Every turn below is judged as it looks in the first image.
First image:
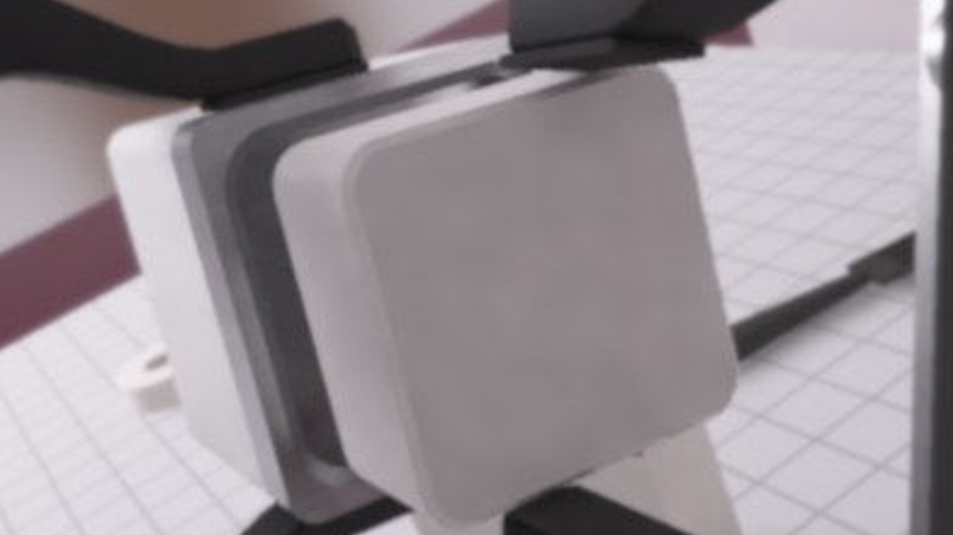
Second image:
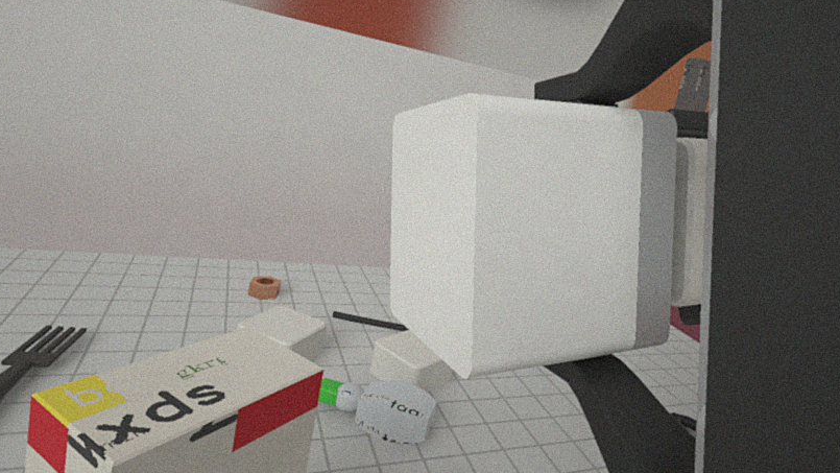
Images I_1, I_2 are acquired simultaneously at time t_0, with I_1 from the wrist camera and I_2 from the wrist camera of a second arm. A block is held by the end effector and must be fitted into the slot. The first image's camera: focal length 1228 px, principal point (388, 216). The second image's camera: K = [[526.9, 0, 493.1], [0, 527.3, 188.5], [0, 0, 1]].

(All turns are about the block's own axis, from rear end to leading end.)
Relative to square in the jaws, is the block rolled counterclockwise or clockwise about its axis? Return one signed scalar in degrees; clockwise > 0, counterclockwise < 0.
-16

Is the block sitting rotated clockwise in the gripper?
No
